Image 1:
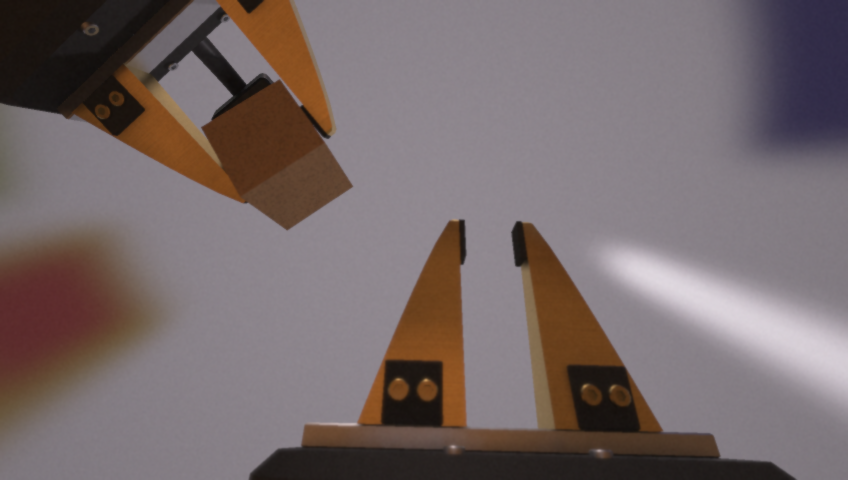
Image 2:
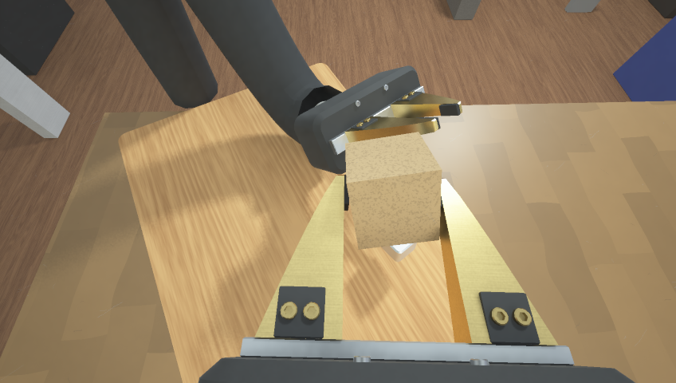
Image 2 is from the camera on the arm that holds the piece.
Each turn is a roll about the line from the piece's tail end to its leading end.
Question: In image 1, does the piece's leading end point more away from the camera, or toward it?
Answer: toward
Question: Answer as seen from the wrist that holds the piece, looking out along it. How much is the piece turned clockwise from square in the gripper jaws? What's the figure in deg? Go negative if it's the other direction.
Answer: -12
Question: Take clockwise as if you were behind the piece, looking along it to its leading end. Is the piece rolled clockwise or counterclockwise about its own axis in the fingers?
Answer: counterclockwise
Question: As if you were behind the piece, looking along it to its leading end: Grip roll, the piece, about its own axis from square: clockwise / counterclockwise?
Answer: counterclockwise
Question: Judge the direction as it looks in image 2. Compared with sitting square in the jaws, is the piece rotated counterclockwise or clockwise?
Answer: counterclockwise
